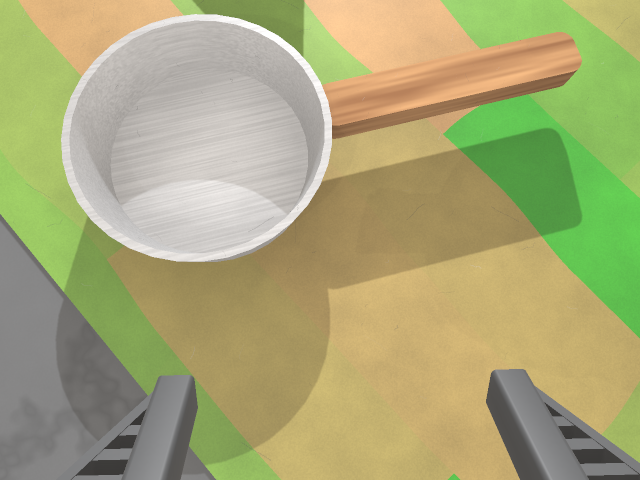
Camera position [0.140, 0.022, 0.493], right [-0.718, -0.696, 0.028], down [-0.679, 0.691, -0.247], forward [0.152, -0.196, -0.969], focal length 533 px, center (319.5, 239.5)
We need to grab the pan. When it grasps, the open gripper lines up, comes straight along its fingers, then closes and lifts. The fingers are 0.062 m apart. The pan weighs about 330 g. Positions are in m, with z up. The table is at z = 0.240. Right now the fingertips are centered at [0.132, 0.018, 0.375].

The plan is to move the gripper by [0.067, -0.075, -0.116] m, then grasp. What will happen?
It swings in the fingers, since they grip too far from its center of mass.
